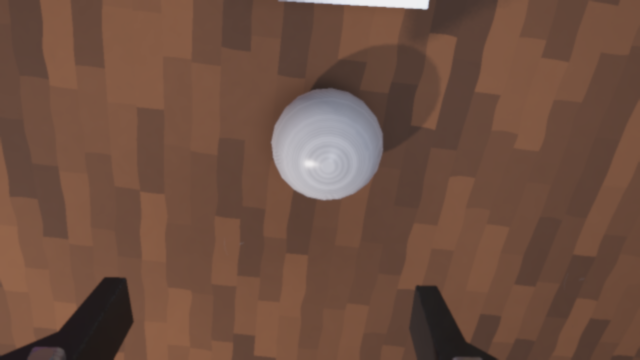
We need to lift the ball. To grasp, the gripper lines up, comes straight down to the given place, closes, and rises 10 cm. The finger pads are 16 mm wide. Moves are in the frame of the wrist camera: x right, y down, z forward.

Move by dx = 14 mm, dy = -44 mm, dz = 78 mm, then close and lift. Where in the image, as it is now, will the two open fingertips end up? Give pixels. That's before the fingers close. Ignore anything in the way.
(231, 157) and (407, 163)

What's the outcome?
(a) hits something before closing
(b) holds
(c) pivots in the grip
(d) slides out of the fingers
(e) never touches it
b
